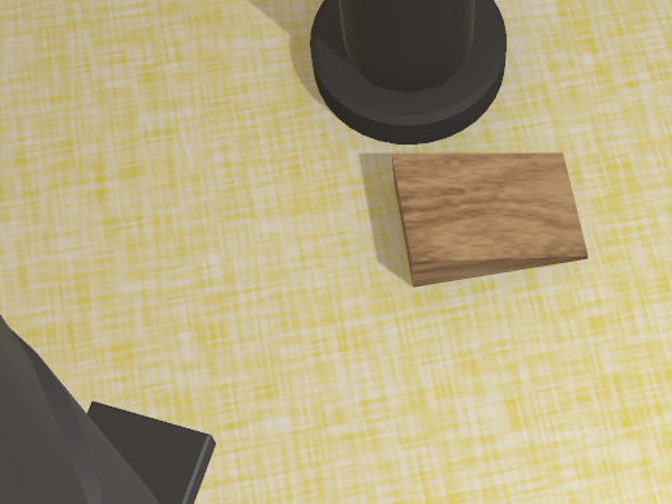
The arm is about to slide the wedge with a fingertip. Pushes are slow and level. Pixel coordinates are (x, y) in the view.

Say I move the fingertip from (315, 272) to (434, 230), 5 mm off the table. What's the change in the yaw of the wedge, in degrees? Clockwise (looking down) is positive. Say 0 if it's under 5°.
0

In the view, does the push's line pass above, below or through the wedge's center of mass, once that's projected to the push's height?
Through it

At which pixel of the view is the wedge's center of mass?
(467, 214)

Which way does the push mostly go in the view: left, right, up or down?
right
